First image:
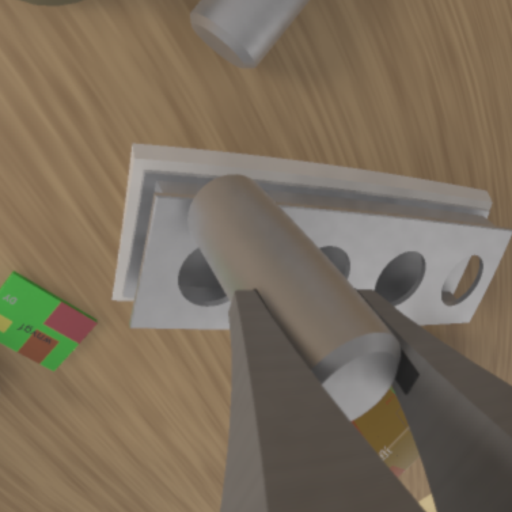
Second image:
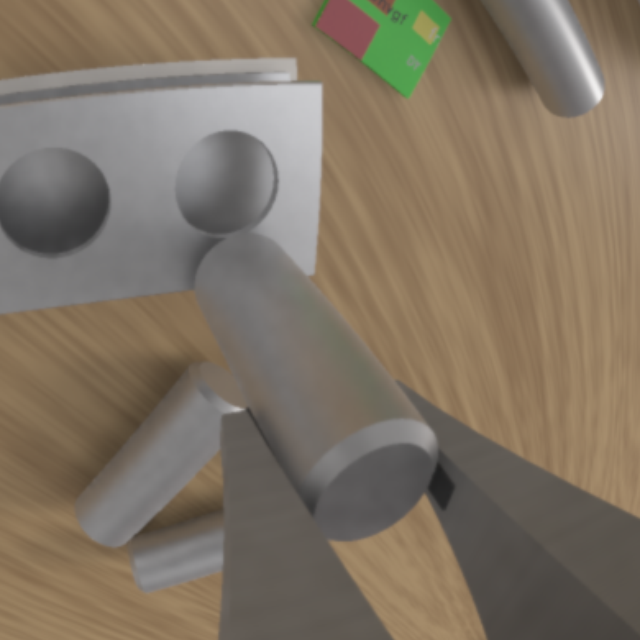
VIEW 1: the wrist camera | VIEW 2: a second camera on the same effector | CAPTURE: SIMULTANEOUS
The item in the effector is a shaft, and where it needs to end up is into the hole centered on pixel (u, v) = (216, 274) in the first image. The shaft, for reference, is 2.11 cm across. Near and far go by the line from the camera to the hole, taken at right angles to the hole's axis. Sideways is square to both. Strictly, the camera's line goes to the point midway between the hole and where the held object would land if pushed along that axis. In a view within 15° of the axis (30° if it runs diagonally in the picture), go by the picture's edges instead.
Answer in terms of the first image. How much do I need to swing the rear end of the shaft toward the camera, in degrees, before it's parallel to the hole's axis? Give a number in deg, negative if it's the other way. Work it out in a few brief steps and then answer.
If it were straight, the shaft would be seen about 33° from end-on
It's seen about 35° from end-on
Its rear end leans 35 - 33 = 2° away from the camera, so its leading end points toward the camera
So: 2
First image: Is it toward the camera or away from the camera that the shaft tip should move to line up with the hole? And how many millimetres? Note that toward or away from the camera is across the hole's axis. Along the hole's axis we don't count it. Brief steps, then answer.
The first image: leading end at [224, 209], hole at [216, 274]
The second image: leading end at [240, 277], hole at [228, 185]
Let g be the gap along the axis, d the offset away from the first image's camera, and s the offset to the right in the first image
s ≈ 10.5 mm
In the first image it looks -13.2 mm out along the axis: 0.63 g + 0.78 d - 0.05 s = -13.2
In the second image it looks 13.7 mm out along the axis: 0.45 g - 0.88 d - 0.14 s = 13.7
Solving: g = 0.7 mm, d = -16.9 mm
So: 16.9 mm away
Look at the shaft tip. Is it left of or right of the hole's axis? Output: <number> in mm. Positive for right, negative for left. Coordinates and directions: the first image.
10.5
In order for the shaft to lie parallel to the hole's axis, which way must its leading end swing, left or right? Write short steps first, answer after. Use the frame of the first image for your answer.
Leading end at [224, 209]
50 mm back along its center line: [321, 342]
If it were straight, that would be at [309, 343]
The difference has a component of 11.5 px right
At about 5.72 px/mm, that's 11.5 / 5.72 = 2.0 mm
Its rear end leans asin(2.0 / 50) = 2° that way, so its leading end points left
So: right
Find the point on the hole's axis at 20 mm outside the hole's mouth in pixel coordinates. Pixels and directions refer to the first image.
[239, 321]
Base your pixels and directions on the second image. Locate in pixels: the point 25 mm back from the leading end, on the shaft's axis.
[283, 340]
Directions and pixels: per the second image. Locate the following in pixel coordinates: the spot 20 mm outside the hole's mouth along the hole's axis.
[270, 220]
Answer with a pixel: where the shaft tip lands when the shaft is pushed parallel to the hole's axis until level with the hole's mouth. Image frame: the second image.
[239, 276]
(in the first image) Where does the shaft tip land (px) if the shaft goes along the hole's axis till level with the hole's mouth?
[223, 208]
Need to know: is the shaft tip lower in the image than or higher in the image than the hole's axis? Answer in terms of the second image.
lower
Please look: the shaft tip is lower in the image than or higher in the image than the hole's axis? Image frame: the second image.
lower
